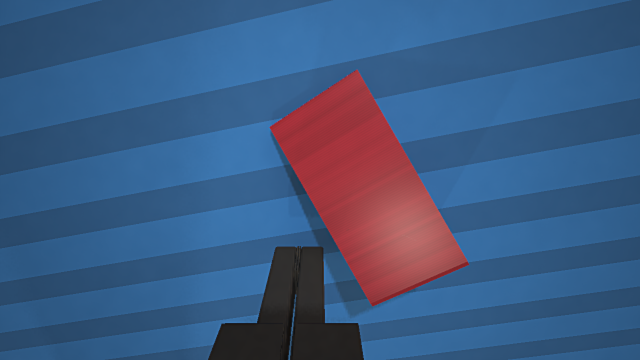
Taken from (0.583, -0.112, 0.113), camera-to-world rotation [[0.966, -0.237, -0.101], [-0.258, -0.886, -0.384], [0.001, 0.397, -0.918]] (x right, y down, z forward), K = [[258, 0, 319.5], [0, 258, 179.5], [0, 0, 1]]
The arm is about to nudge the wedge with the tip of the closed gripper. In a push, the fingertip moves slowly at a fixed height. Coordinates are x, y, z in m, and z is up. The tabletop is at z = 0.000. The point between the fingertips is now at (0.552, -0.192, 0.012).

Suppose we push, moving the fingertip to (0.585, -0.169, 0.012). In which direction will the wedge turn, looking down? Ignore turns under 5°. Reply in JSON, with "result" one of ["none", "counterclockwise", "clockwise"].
{"result": "clockwise"}
